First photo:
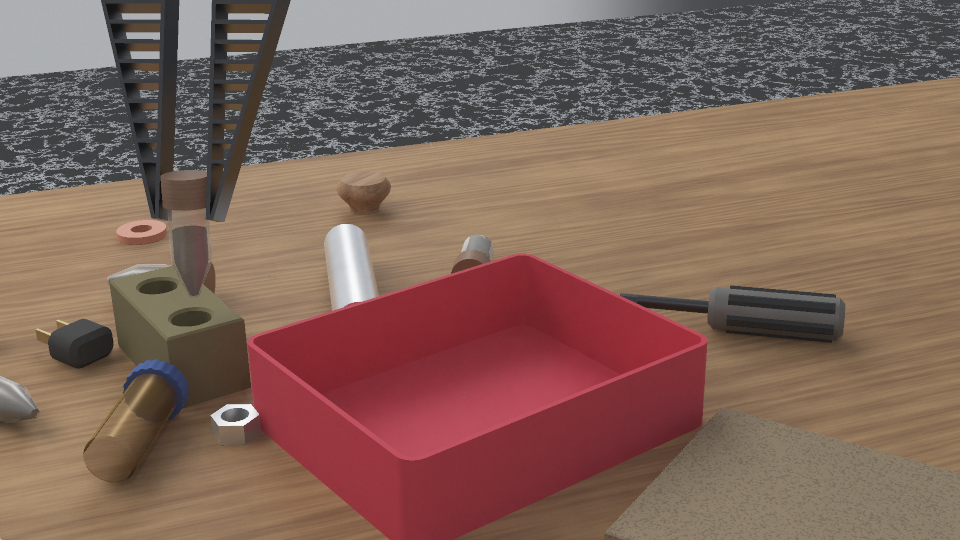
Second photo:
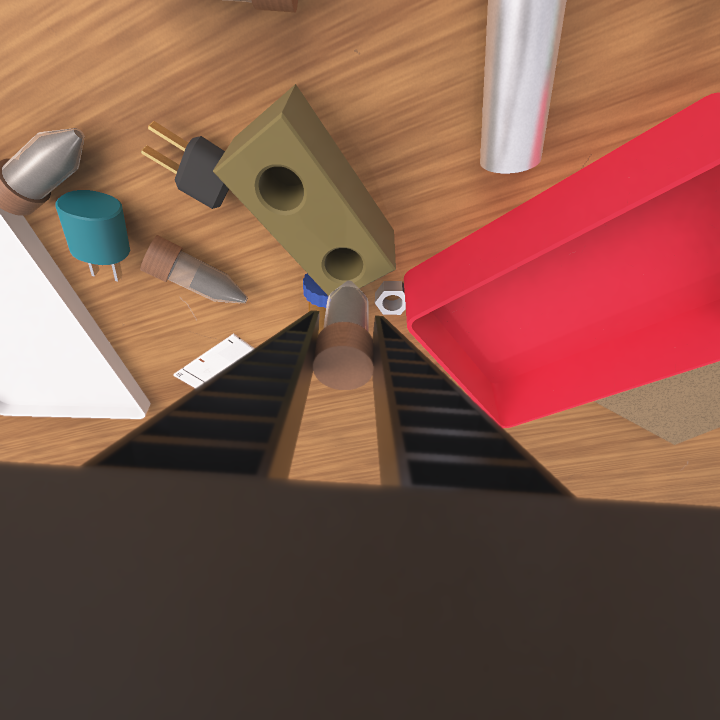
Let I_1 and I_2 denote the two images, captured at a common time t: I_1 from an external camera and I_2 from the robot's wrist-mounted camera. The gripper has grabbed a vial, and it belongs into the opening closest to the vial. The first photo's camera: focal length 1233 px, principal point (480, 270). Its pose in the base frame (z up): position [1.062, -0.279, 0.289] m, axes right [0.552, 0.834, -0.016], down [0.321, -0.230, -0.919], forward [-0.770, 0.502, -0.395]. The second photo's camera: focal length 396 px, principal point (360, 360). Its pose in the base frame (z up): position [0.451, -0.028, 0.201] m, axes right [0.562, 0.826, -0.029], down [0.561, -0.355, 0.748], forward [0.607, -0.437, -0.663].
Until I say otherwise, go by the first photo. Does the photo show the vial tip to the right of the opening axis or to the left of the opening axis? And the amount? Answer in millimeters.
right, 2.5 mm
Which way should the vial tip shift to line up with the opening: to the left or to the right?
left
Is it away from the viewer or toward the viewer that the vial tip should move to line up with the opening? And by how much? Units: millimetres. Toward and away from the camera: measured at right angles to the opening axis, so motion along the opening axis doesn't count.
away, 2.9 mm
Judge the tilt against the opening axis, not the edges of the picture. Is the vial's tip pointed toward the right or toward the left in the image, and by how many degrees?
Toward the left, 2°
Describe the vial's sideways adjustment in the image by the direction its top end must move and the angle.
Left, 2°
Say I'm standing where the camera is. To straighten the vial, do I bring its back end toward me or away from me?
Toward
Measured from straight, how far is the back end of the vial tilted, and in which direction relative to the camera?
6°, away from the camera
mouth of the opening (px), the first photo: (191, 316)
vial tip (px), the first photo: (194, 296)
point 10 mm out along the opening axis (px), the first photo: (188, 297)
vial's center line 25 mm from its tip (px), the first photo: (190, 245)
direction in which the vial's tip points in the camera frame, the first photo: [0.00, 0.96, 0.29]
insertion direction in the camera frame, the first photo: [0.02, 0.92, 0.39]
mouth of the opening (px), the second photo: (343, 266)
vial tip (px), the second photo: (349, 284)
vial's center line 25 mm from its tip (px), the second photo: (347, 315)
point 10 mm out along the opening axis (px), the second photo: (342, 278)
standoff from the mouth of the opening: 11.7 mm
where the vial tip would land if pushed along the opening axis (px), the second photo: (350, 270)
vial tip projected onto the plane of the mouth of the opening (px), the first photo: (196, 318)
